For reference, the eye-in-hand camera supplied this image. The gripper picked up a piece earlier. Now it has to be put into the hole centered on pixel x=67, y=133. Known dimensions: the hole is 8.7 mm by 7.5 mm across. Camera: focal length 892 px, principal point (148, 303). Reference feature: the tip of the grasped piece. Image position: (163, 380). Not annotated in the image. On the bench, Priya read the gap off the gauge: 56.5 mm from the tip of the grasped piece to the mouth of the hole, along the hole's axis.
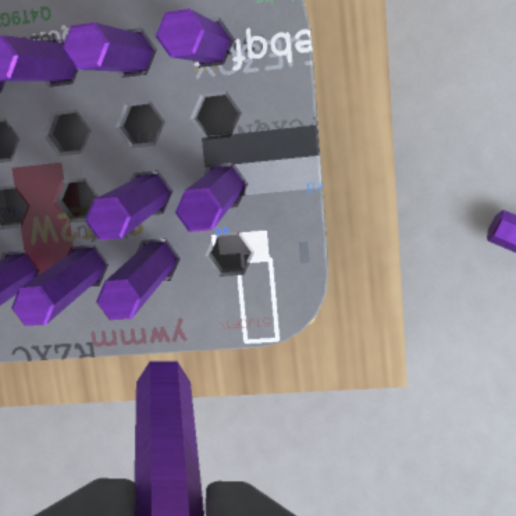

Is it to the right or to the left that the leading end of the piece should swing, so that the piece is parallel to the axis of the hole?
Right
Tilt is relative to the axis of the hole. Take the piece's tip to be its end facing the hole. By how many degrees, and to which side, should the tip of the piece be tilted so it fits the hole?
11° to the right
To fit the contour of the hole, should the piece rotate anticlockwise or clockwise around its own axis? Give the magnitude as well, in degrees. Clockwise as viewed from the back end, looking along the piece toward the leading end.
Anticlockwise, 8 deg
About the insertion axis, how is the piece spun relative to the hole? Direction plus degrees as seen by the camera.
CW 8°
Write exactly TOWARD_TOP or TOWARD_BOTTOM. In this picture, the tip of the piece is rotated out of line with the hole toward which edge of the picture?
TOWARD_TOP
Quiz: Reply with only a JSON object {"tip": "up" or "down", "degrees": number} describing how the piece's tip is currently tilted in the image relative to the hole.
{"tip": "up", "degrees": 8}
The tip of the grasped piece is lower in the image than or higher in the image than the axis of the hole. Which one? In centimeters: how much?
Lower, 3.14 cm
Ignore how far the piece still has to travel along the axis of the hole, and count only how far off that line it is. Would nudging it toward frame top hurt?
No
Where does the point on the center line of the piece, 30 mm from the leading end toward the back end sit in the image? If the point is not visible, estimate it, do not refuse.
(168, 504)
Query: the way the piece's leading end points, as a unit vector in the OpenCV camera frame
[0.00, -0.38, 0.93]
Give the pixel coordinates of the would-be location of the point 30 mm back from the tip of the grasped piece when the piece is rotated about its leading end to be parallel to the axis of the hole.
(116, 466)
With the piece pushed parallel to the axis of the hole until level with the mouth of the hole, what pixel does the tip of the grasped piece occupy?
(211, 291)
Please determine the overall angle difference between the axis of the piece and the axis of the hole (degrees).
14 deg
